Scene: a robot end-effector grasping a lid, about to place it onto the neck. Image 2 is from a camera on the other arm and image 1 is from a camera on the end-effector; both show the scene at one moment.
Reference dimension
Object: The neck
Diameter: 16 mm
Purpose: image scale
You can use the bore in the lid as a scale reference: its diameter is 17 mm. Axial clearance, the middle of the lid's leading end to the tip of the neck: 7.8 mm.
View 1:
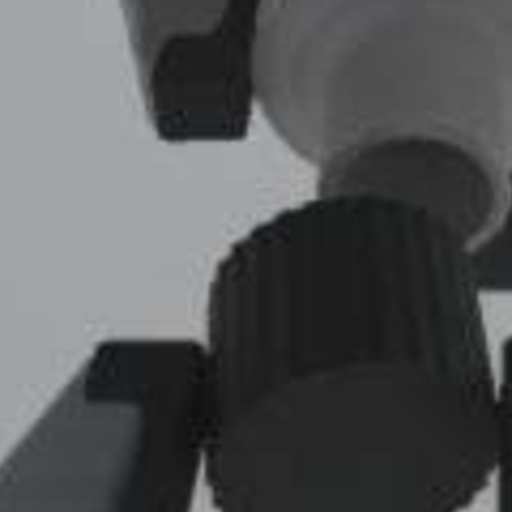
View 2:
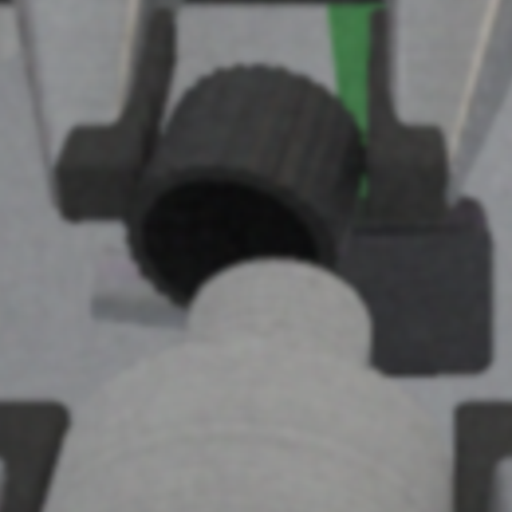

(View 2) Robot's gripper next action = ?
Tilt the lid's back end 7 deg to the left and 3 deg further from the camera, pivoting on its leading end. Shift the lid 6 mm to the right and 1 mm further from the camera. Then push it straight on.
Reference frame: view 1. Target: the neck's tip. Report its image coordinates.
(413, 198)
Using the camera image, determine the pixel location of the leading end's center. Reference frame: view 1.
(342, 291)
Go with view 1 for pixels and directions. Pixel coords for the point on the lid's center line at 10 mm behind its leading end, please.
(352, 404)
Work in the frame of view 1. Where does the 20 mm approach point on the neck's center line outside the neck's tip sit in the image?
(406, 410)
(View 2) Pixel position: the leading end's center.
(230, 248)
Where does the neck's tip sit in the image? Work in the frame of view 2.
(280, 327)
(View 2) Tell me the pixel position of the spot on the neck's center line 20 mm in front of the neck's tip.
(301, 176)
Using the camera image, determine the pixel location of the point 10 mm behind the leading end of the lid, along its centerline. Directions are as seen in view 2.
(257, 175)
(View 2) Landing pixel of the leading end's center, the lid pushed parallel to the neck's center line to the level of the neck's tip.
(217, 311)
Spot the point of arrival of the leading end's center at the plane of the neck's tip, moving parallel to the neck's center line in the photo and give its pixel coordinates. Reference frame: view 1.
(348, 216)
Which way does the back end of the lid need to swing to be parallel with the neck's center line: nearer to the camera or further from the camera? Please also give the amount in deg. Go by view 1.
Nearer, 1 deg
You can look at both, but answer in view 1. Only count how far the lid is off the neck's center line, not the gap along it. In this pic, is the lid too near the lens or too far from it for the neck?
Too far
